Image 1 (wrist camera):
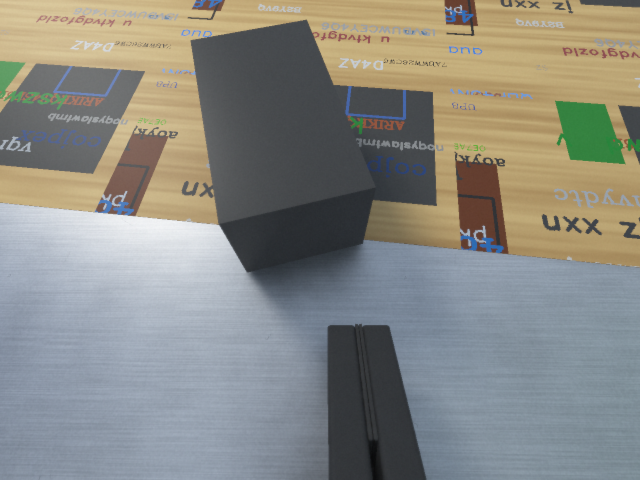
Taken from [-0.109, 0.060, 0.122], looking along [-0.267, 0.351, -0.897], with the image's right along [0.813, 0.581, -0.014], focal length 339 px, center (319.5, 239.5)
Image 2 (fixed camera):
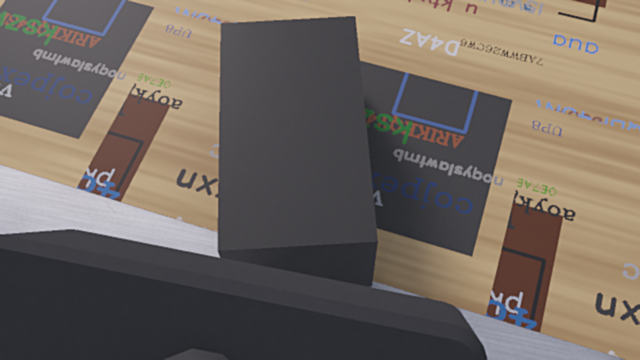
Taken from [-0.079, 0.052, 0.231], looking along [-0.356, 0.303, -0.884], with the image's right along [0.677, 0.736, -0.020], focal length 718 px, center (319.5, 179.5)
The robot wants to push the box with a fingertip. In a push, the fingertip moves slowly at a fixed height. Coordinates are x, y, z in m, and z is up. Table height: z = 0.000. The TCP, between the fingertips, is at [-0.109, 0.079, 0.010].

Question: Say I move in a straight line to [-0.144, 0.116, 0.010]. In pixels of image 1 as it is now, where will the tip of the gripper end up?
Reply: [334, 214]

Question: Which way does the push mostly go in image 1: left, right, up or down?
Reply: up

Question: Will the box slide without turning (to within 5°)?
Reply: No.
